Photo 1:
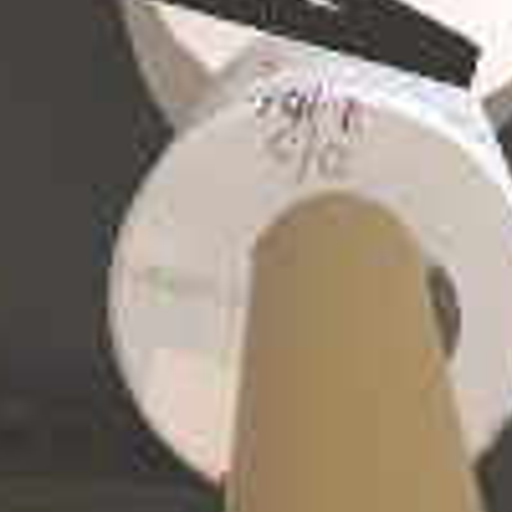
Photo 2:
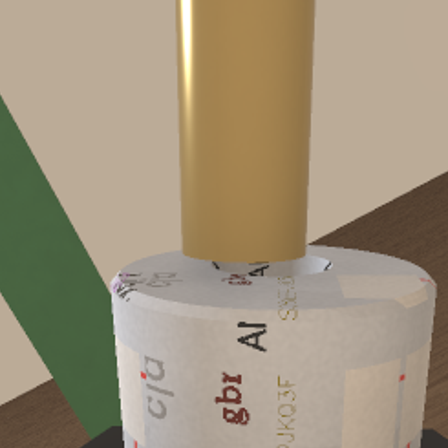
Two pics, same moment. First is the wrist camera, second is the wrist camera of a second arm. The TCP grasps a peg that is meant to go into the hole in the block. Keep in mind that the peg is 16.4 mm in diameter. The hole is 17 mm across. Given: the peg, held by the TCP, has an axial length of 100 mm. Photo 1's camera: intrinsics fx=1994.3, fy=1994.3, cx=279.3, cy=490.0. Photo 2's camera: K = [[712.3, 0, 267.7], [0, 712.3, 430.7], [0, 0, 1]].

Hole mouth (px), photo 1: [373, 321]
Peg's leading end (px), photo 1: [336, 276]
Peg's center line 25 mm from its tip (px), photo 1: [341, 344]
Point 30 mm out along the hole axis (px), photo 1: [374, 403]
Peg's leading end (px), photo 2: [244, 252]
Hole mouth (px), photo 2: [271, 263]
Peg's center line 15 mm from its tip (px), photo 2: [244, 130]
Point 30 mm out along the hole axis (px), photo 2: [273, 17]
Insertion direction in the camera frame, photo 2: [-0.01, 0.91, 0.41]
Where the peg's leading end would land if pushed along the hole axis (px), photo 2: [244, 270]
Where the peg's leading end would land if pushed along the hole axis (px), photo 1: [337, 271]
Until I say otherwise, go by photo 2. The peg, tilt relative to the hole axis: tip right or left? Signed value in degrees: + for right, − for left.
-1
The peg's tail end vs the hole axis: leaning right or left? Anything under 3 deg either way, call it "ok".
ok
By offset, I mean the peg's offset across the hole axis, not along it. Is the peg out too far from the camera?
No
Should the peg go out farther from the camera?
Yes
